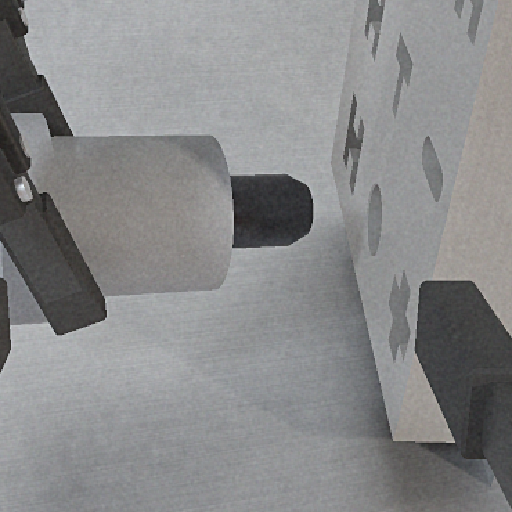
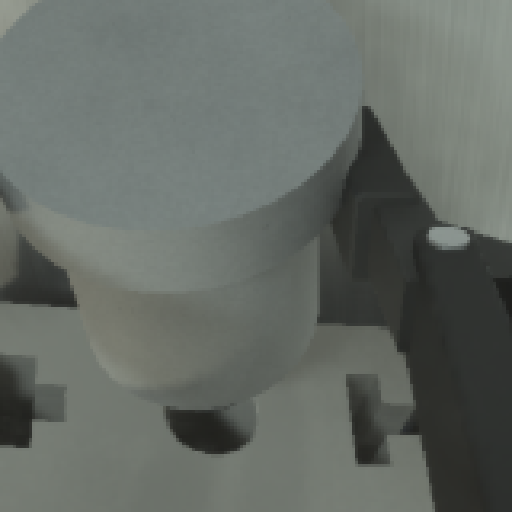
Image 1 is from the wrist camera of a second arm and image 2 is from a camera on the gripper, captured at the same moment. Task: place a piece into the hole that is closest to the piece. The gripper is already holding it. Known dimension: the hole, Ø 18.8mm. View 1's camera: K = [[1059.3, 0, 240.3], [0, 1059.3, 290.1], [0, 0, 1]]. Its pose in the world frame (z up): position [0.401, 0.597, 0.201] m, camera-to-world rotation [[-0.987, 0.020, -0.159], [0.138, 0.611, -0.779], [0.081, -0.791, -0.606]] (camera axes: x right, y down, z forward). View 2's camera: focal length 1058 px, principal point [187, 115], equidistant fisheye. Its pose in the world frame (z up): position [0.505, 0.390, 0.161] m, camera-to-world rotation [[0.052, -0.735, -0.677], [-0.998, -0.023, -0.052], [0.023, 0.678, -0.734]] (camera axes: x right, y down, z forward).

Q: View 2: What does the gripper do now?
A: Tilt the piece's rear end 12 degrees to the right and 7 degrees away from the viewer, pivoting on its tip. Move the piece 2.0 mm to the right and 5.5 mm away from the viewer. Then guide it straight in.
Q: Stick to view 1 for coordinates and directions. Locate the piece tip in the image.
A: [303, 209]
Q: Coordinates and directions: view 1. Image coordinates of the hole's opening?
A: [373, 220]
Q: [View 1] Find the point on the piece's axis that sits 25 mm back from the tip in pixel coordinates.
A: [210, 212]
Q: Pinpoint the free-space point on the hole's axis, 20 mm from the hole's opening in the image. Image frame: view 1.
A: [298, 217]
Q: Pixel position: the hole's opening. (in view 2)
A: [212, 413]
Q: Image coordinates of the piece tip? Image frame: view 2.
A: [211, 380]
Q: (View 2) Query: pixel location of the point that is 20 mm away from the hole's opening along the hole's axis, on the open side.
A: [229, 358]
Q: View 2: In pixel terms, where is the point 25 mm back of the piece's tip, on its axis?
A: [200, 307]
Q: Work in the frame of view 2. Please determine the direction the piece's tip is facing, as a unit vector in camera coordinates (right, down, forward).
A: [0.09, 0.69, 0.72]
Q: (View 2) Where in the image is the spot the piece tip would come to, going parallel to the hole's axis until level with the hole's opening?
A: [196, 432]
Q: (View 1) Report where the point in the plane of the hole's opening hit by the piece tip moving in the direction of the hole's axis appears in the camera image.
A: [378, 212]
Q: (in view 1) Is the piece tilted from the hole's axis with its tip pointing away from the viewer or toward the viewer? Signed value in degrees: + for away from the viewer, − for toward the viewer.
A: 13
